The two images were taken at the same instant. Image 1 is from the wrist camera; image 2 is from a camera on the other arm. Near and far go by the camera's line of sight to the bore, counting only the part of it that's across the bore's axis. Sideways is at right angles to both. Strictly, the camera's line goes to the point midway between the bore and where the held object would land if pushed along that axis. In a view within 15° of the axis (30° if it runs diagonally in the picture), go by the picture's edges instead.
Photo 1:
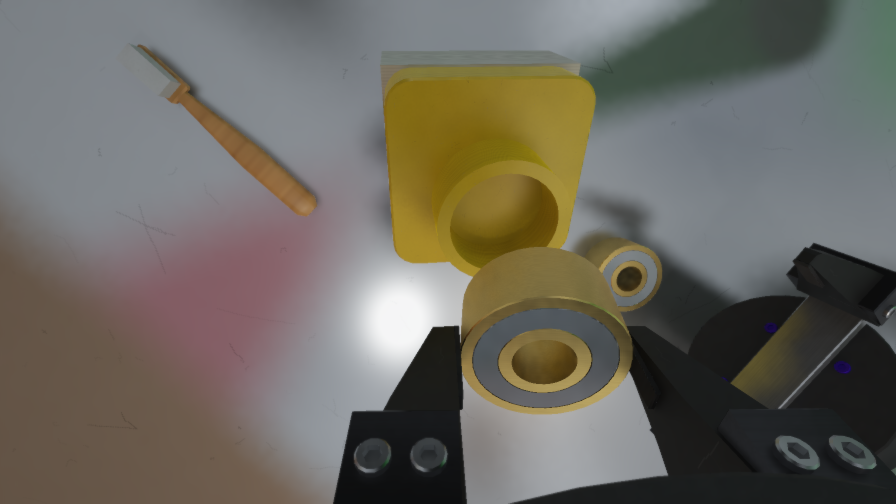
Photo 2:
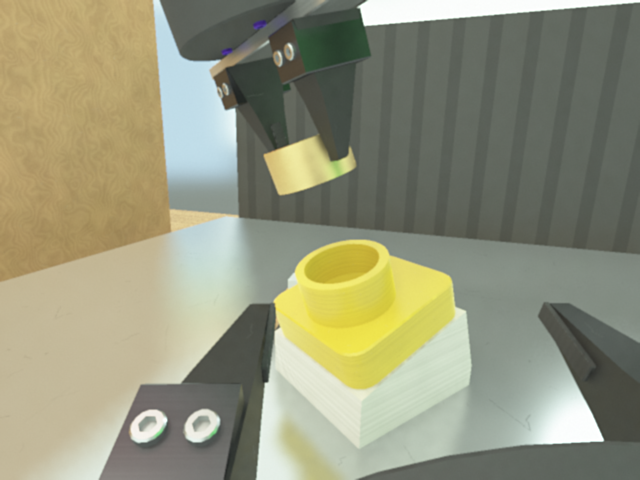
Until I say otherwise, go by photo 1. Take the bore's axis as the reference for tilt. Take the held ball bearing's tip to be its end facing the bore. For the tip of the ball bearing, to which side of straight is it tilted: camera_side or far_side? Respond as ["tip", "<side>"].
["tip", "far_side"]
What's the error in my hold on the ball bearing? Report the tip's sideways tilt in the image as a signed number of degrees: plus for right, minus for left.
9.5°
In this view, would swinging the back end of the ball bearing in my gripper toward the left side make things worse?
Yes
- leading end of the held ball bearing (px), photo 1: (534, 308)
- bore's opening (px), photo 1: (504, 225)
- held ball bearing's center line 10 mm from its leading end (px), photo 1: (539, 334)
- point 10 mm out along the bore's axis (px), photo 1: (511, 240)
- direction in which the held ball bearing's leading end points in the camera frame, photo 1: [0.08, -0.55, 0.83]
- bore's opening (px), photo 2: (341, 262)
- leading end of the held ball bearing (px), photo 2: (317, 179)
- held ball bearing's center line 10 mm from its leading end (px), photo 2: (310, 159)
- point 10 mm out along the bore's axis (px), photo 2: (336, 245)
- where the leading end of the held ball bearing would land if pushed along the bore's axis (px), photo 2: (338, 261)
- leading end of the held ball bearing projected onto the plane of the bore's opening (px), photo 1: (497, 226)
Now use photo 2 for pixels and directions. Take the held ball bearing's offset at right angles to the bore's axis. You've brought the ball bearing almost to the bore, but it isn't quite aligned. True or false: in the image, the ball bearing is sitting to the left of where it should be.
True
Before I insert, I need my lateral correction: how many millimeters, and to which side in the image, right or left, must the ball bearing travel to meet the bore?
1.4 mm, right
